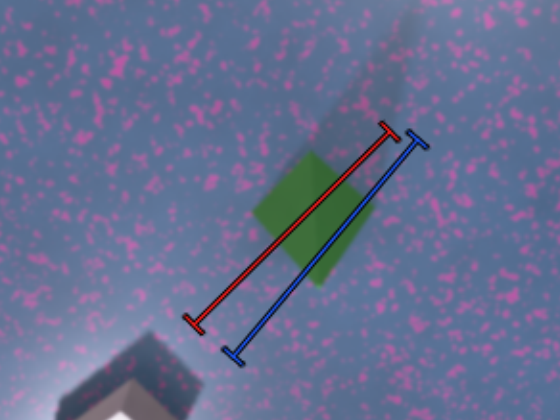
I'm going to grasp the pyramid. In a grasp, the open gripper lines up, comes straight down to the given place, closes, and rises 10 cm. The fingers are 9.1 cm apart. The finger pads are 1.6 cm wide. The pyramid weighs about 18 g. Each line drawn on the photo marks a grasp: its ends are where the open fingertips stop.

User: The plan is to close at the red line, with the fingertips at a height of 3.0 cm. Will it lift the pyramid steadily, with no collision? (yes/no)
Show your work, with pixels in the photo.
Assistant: Open fingertips: (193, 324) and (389, 131)
Way in: clear.
The fingers overlap it by 2.7 cm from their tips.
Width at the pads: 1.5 cm
Once gripped, the pads press on it about 15° from head-on.
Weight: about 18 g
Center of mass: (314, 226), 0.5 cm horizontally from the middle of where it's gripped
The pads can hold that.
Answer: yes
